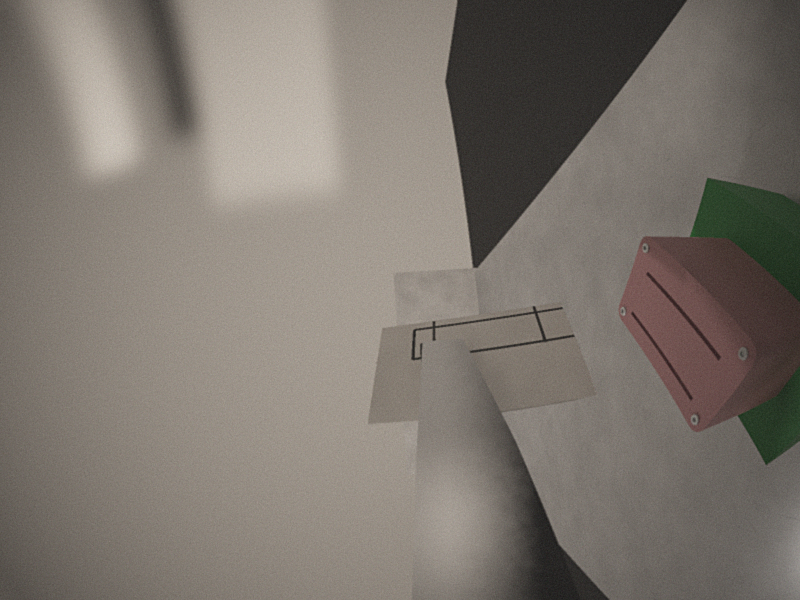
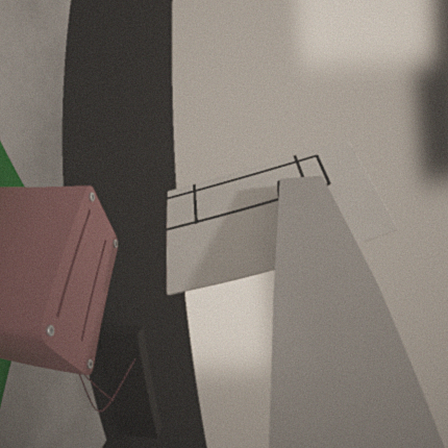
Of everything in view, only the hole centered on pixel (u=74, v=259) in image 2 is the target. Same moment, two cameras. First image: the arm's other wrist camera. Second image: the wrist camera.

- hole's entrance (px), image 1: [660, 352]
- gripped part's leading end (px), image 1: [577, 343]
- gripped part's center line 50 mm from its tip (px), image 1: [459, 361]
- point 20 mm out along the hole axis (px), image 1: [626, 358]
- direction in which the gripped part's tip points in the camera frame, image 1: [0.97, -0.15, -0.19]
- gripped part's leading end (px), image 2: [167, 237]
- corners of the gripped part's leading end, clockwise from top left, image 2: [167, 193], [168, 195], [167, 292], [166, 290]
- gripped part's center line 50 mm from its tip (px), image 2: [285, 206]
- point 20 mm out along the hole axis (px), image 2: [117, 260]
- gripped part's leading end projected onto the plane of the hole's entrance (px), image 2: [81, 237]
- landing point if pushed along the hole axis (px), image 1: [648, 333]

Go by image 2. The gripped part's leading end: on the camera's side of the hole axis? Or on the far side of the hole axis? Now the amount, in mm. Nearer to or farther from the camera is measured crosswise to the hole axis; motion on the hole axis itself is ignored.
far side, 7 mm

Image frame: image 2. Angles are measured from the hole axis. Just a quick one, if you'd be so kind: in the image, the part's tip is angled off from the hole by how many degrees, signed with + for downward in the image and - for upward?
+12°

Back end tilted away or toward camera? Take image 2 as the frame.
toward

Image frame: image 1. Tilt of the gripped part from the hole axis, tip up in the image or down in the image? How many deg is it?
up, 2°

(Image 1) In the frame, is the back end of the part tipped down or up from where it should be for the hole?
down

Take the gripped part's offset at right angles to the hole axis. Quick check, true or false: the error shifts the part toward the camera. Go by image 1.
False

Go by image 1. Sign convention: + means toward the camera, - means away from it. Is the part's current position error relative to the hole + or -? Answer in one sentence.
The error is -.
